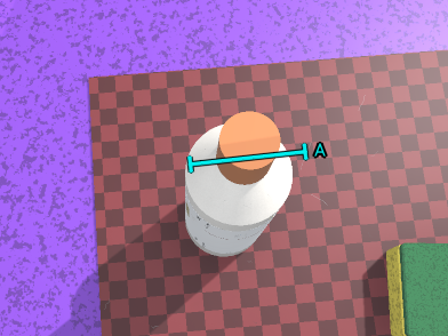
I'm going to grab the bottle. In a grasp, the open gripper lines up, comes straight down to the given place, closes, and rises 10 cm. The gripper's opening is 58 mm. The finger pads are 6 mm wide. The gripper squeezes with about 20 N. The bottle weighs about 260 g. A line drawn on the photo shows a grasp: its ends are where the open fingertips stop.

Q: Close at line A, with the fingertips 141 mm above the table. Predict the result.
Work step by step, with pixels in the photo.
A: Open fingertips: (190, 164) and (305, 151)
Way in: clear.
The fingers overlap it by 24 mm from their tips.
Width at the pads: 27 mm
Once gripped, the pads press on it head-on.
Weight: about 260 g
Center of mass: (231, 195), 1 mm horizontally from the middle of where it's gripped
The pads can hold that.
Answer: It's held firmly, and lifts cleanly.
